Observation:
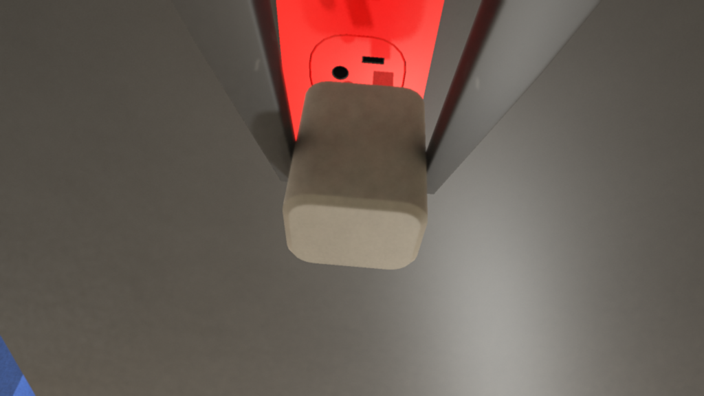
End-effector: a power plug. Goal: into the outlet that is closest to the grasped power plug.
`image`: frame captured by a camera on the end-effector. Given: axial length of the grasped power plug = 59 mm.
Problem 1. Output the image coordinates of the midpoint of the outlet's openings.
(357, 74)
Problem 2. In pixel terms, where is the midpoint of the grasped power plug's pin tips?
(365, 87)
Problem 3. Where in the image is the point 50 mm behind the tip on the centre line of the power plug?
(355, 211)
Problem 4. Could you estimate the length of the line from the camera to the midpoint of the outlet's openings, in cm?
16.8 cm
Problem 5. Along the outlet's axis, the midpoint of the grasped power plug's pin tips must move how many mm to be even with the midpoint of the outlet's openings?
11.2 mm
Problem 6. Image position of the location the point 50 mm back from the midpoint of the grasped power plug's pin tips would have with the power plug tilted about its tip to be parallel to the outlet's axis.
(355, 211)
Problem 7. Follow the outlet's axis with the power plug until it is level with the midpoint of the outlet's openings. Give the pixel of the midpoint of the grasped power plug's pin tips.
(367, 65)
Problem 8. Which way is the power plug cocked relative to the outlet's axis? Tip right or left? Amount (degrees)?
0.0°
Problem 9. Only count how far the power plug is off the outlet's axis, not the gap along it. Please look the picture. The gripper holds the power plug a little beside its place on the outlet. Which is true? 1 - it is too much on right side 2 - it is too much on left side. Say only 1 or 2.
1
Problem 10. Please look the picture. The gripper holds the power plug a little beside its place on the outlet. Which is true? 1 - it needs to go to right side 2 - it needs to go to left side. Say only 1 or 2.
2
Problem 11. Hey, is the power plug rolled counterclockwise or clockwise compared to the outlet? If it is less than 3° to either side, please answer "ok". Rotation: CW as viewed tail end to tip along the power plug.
ok
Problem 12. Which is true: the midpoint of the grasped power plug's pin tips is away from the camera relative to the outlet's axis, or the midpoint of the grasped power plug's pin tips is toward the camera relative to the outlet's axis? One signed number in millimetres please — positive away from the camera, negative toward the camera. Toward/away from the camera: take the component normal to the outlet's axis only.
-4.0
